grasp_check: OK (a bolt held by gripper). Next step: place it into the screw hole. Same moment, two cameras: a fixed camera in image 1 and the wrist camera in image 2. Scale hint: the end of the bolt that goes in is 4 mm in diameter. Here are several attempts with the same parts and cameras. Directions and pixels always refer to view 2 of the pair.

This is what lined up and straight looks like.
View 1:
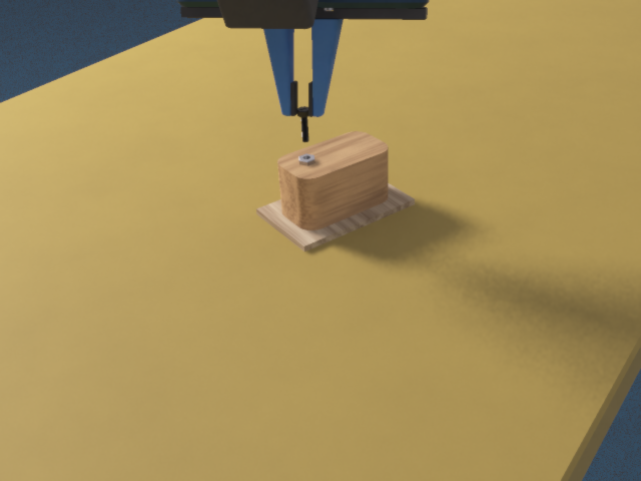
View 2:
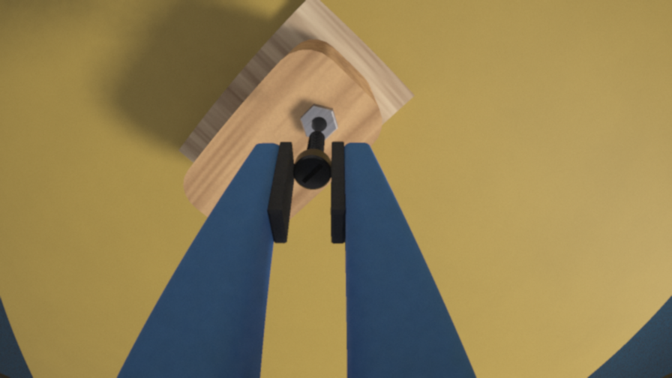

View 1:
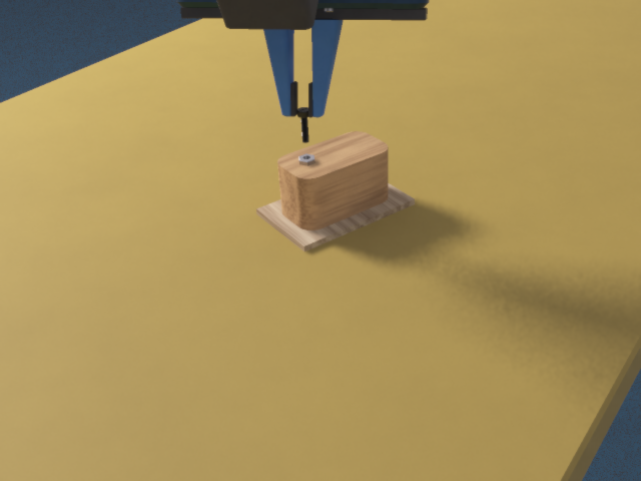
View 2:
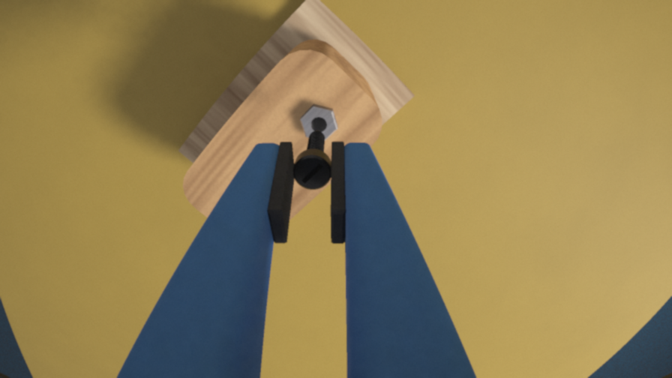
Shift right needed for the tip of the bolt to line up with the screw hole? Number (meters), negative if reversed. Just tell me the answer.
0.000
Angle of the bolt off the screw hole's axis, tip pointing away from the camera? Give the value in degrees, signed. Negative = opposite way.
0.0
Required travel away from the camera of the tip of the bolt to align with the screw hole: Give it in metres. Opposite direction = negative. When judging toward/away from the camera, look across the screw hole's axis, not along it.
0.000
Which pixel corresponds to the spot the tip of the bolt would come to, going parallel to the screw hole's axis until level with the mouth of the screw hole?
(318, 124)
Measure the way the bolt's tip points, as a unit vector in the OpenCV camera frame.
[0.00, -0.48, 0.88]

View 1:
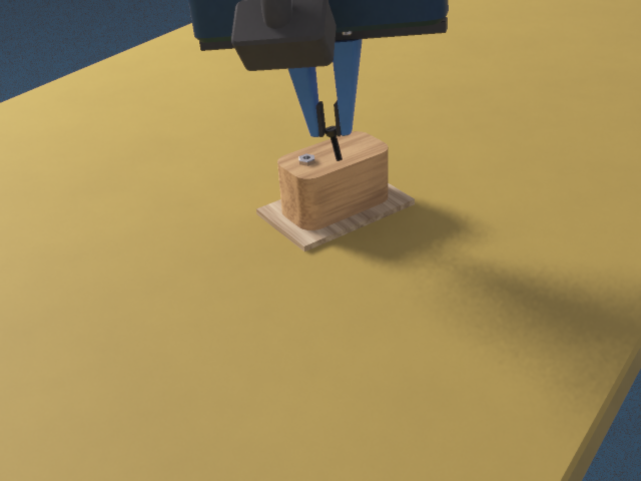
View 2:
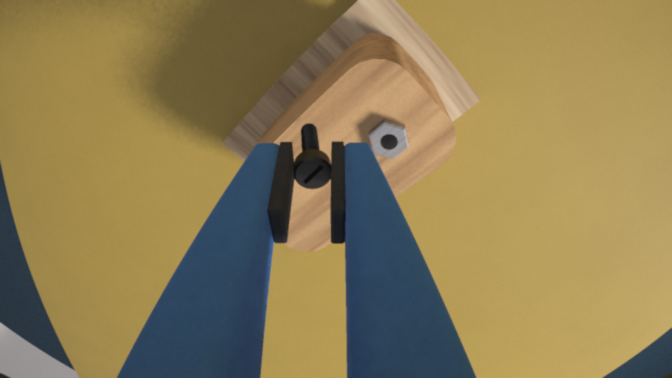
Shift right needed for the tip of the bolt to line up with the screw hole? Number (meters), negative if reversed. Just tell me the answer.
+0.020
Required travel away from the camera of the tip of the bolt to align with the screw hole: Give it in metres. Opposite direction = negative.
+0.001
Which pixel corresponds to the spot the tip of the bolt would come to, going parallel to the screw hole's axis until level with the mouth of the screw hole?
(309, 128)
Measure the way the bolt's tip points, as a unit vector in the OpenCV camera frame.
[-0.11, -0.58, 0.81]

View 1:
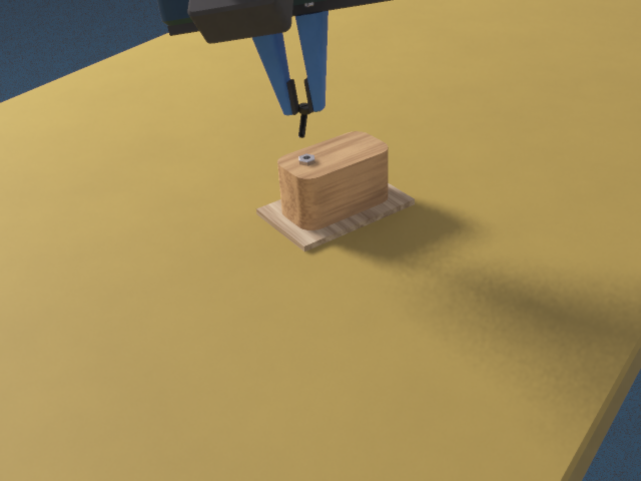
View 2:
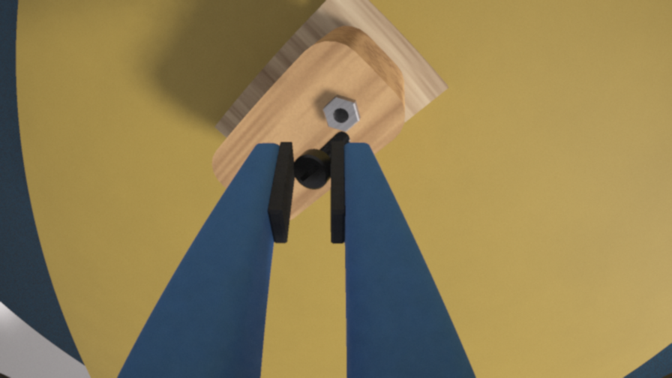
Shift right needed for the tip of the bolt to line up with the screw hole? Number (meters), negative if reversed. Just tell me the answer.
-0.003
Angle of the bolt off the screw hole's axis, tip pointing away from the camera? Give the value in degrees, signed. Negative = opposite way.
+0.2
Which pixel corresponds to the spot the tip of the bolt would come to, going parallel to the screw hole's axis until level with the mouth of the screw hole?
(349, 118)
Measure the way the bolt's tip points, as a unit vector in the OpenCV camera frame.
[0.34, -0.46, 0.82]

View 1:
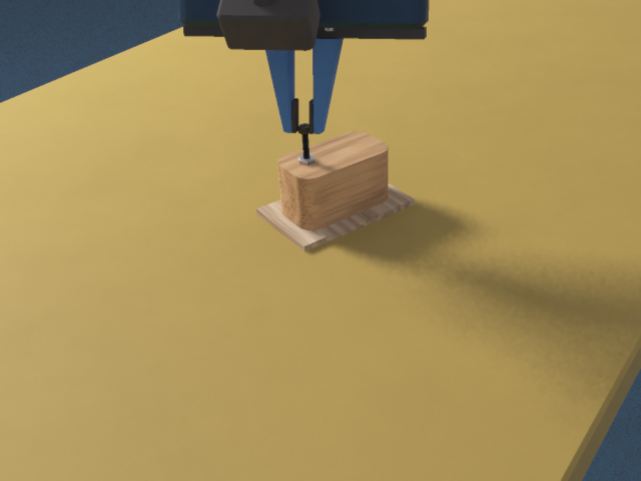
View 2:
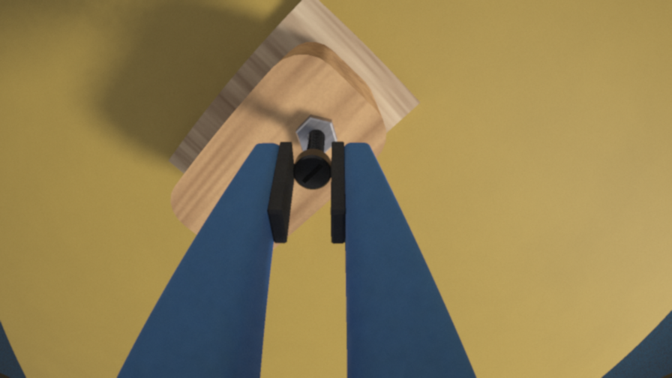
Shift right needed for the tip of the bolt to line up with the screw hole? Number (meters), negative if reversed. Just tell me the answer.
0.000
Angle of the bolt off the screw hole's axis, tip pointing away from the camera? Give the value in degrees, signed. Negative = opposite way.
0.0
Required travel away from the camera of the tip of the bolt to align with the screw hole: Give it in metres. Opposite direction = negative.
0.000
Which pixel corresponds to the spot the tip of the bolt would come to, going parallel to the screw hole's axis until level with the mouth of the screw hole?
(317, 137)
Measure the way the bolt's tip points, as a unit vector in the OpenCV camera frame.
[0.00, -0.48, 0.88]

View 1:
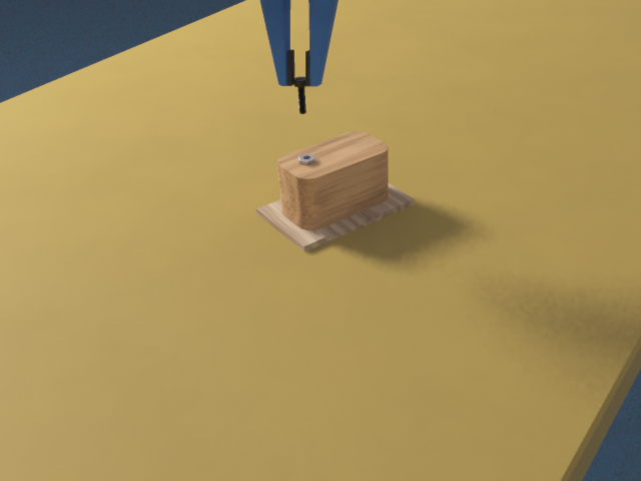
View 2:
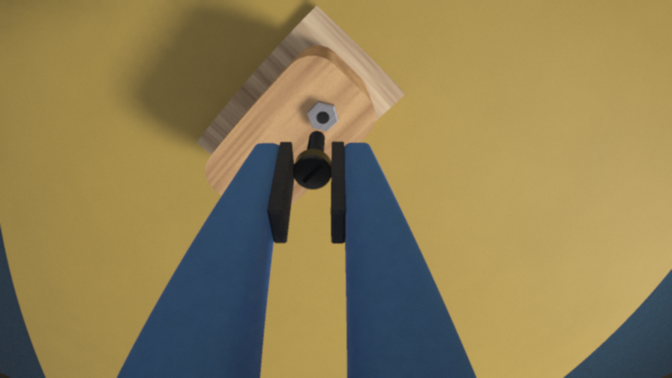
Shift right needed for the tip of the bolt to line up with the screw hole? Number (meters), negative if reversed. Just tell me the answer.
+0.001
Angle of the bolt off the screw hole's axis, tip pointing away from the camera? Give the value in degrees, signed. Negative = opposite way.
0.0
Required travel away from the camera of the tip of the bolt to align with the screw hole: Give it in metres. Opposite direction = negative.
+0.004
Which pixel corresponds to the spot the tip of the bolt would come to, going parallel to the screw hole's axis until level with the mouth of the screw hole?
(321, 105)
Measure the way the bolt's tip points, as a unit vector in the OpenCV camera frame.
[0.00, -0.48, 0.88]
